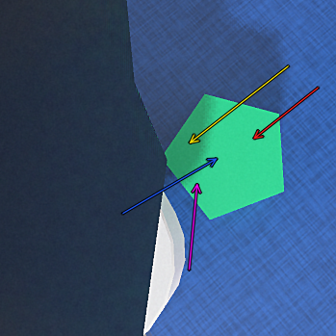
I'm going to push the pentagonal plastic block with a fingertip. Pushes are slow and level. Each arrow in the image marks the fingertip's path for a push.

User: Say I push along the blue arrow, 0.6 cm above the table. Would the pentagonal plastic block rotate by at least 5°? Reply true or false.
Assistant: true
